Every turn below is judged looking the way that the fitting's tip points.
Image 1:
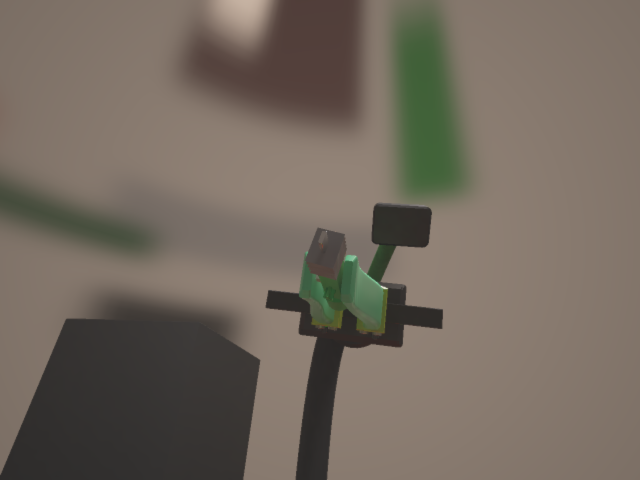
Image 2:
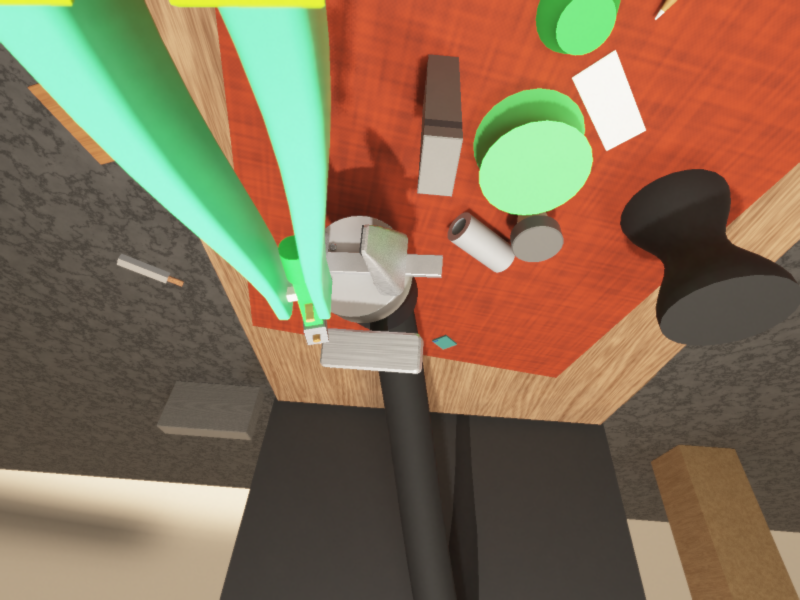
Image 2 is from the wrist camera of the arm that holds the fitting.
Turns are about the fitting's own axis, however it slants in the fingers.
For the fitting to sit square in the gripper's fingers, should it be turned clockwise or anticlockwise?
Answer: Clockwise
